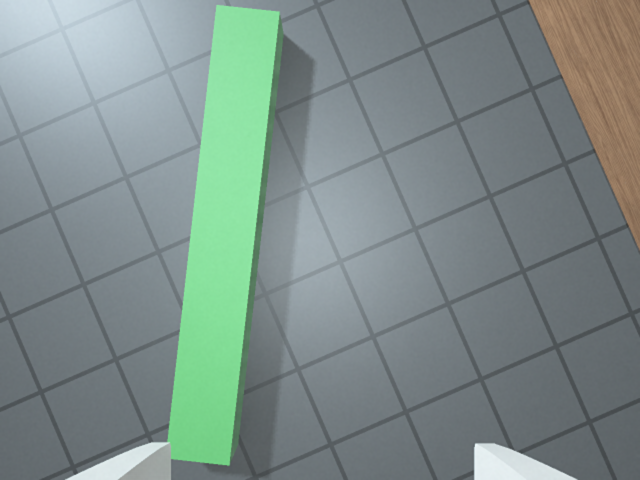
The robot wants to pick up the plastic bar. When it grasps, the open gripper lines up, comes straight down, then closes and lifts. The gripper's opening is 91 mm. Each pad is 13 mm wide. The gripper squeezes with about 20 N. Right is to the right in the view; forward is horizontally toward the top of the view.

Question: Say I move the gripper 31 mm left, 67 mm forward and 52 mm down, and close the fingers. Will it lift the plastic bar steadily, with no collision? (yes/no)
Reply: yes

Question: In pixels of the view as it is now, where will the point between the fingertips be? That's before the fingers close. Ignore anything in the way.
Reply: (246, 241)

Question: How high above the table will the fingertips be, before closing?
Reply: 7 mm

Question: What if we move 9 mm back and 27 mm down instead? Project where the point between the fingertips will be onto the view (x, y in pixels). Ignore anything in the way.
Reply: (322, 454)

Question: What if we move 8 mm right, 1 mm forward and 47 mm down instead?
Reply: (342, 407)

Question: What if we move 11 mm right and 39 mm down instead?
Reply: (351, 417)
